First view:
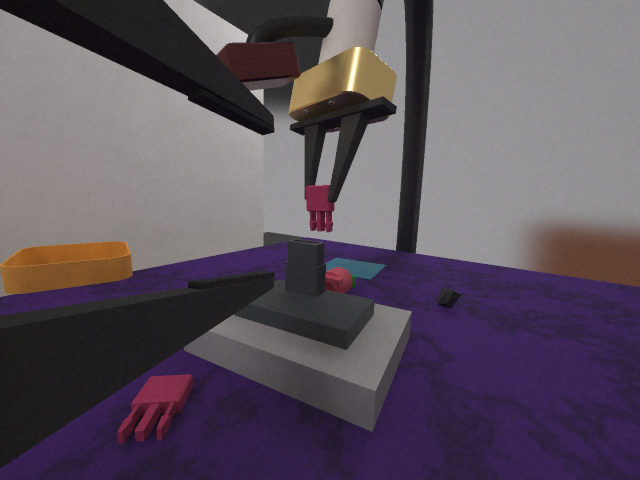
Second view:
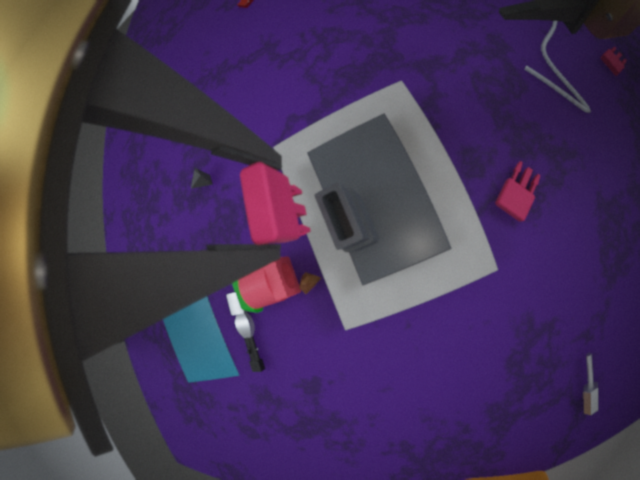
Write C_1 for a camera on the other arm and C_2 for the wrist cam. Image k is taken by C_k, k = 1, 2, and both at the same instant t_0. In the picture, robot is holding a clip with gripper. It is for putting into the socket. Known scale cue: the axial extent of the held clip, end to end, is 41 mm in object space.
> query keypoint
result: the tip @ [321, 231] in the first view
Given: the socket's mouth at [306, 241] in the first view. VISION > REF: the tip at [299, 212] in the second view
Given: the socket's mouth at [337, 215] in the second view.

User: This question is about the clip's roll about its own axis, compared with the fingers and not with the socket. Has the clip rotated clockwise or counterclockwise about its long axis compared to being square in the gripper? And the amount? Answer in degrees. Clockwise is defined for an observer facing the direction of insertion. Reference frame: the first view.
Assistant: Counterclockwise, 13°

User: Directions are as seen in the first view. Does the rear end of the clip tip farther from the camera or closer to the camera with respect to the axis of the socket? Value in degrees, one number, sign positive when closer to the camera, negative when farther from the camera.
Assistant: 1

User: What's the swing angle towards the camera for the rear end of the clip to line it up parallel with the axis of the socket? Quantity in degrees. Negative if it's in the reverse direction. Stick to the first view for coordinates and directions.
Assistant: -1

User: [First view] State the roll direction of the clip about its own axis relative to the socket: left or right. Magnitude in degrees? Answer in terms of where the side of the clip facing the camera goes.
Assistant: Left, 11°

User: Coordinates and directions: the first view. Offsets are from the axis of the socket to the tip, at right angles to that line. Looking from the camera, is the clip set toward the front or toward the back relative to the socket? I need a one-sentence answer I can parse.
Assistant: It is set toward the back.

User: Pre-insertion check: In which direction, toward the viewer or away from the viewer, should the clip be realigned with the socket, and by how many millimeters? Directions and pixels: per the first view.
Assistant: Toward the viewer, 9 mm

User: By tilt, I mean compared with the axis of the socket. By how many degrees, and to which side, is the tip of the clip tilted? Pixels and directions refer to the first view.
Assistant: 4° to the right

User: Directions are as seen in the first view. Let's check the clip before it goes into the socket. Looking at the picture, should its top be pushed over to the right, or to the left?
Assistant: Right
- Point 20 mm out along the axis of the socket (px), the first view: [306, 219]
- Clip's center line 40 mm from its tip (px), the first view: [319, 186]
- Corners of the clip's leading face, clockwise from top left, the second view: [288, 193], [301, 189], [311, 231], [297, 235]
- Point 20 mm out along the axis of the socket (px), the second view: [323, 210]
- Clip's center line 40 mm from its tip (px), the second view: [257, 202]
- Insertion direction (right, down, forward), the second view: [0.33, 0.00, 0.94]
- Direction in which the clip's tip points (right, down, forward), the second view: [0.26, -0.03, 0.97]
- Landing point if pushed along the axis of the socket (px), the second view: [306, 214]
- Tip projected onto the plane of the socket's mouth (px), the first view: [321, 240]
